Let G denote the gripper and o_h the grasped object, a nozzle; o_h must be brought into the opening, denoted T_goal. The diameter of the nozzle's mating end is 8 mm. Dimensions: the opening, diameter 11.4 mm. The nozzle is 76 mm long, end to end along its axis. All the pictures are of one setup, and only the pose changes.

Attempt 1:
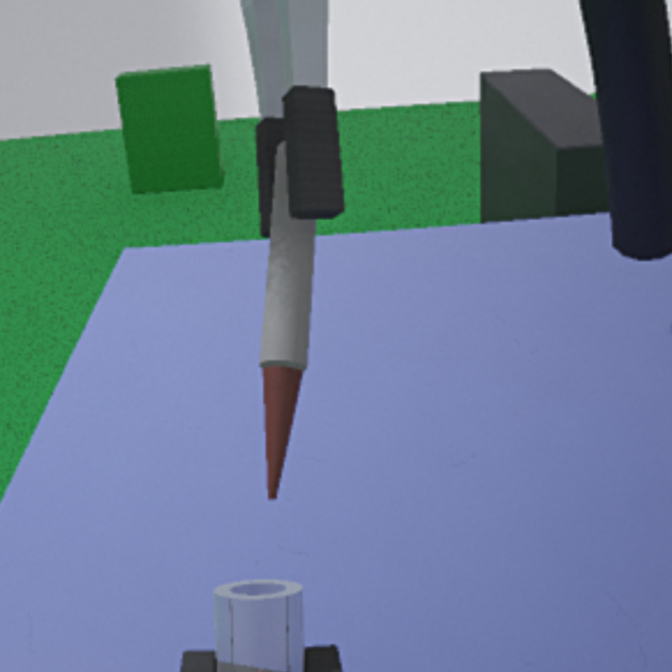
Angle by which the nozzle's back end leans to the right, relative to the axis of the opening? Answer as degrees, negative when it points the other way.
7
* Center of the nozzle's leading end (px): (271, 499)
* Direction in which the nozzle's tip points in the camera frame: [-0.10, 0.88, -0.46]

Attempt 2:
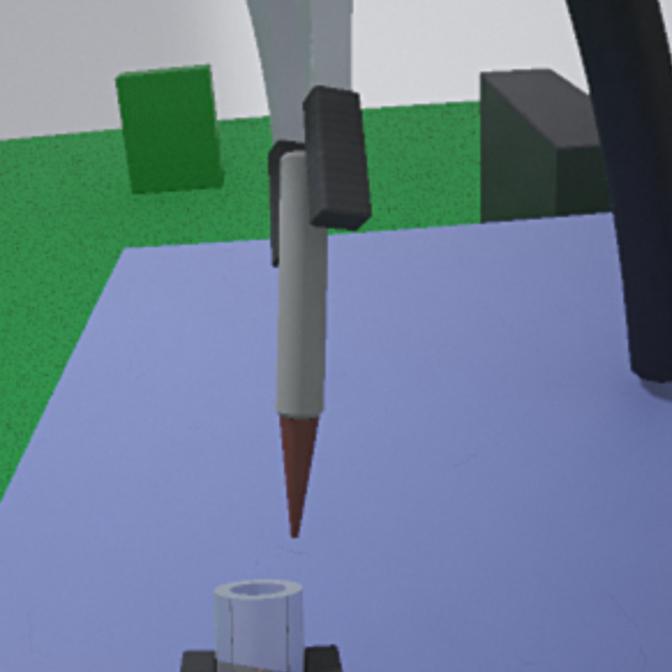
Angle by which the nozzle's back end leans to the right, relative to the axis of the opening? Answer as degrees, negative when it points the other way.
4
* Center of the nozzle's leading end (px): (294, 537)
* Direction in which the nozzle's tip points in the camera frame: [-0.02, 0.99, -0.11]

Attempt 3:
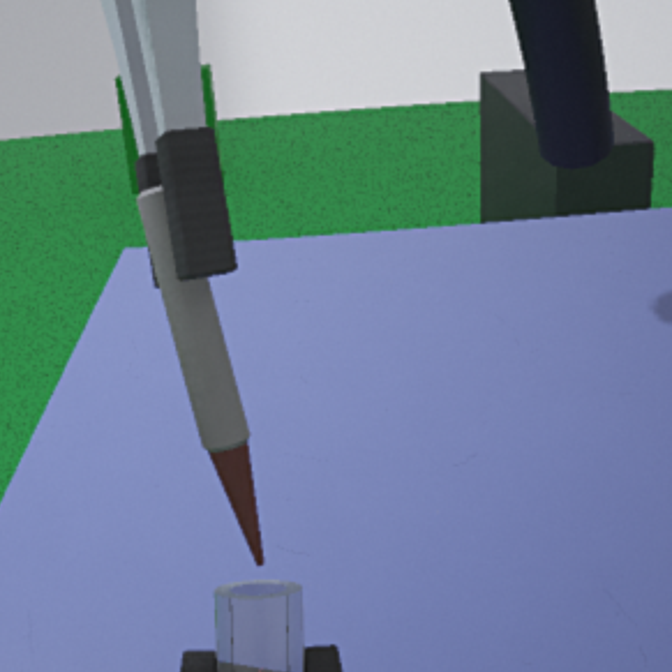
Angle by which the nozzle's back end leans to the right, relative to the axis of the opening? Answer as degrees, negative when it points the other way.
-12
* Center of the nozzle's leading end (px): (260, 564)
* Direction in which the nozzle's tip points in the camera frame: [0.26, 0.96, -0.12]

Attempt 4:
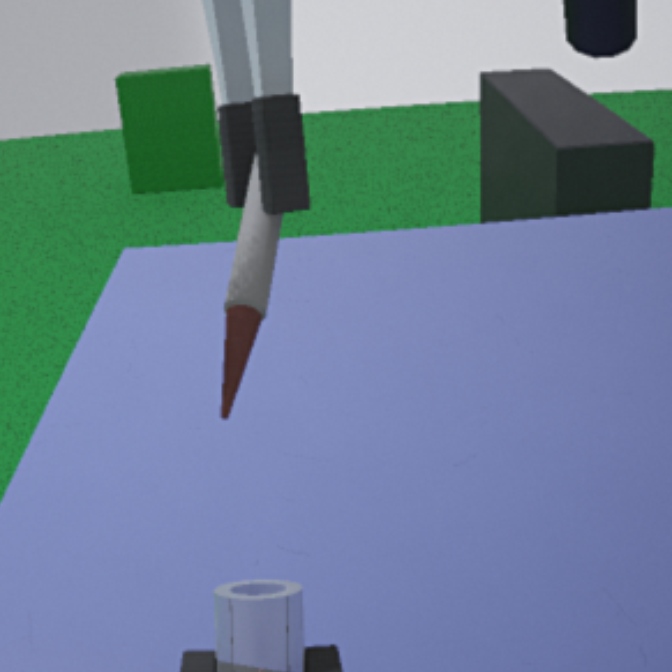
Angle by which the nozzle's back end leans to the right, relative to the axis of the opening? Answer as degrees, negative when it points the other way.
11
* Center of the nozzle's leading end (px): (224, 417)
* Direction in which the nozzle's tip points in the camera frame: [-0.18, 0.71, -0.68]

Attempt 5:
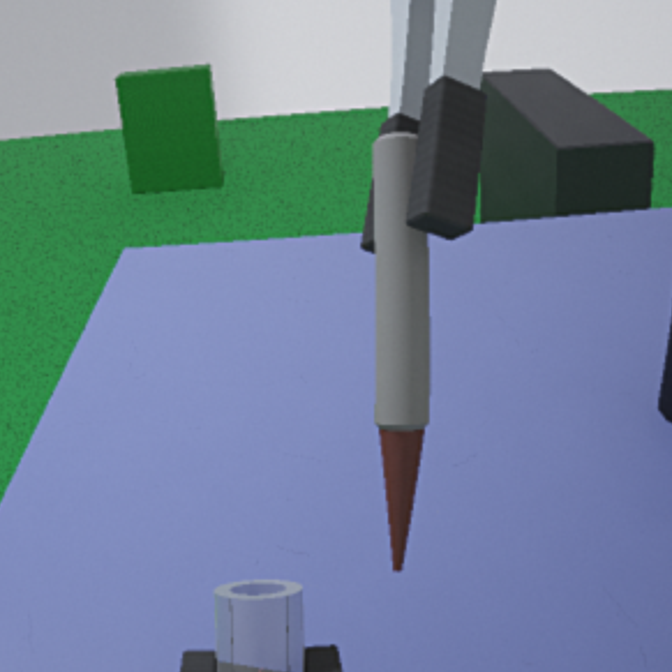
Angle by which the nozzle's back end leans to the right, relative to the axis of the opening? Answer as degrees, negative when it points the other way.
4
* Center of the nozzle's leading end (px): (397, 571)
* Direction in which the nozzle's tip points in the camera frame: [-0.02, 0.98, -0.22]

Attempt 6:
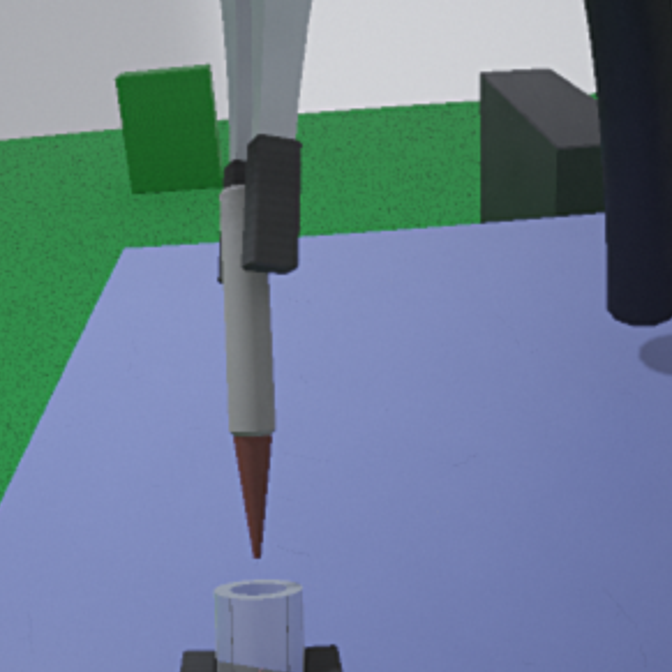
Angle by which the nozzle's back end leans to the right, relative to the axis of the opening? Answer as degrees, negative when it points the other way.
0
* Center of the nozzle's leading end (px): (257, 558)
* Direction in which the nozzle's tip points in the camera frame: [0.03, 0.96, -0.27]

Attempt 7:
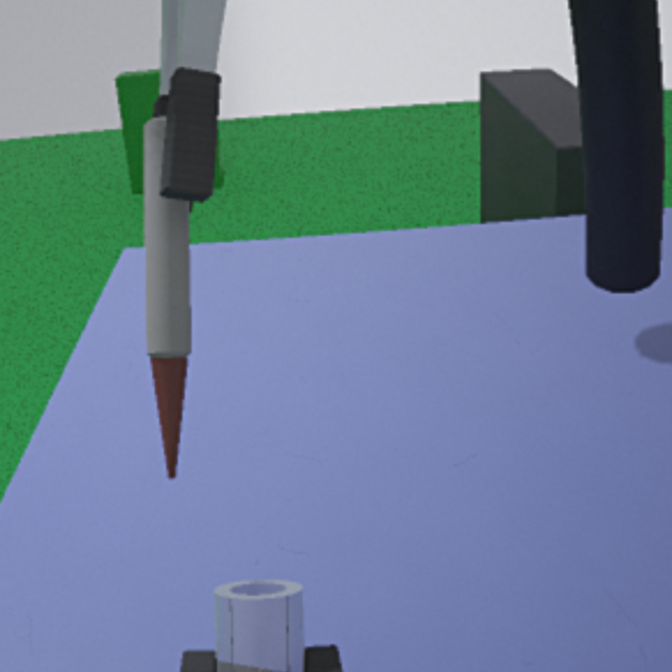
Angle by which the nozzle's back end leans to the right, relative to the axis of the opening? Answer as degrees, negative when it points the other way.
1
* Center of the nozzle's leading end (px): (172, 478)
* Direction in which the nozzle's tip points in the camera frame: [0.02, 0.97, -0.23]

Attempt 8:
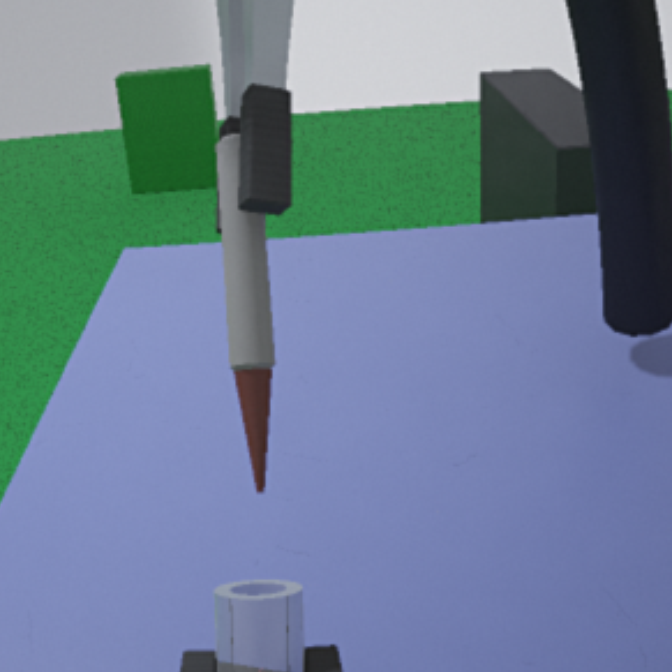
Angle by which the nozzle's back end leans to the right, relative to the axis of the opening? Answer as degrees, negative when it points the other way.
-1
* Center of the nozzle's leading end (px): (260, 492)
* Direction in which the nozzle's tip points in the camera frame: [0.05, 0.94, -0.33]
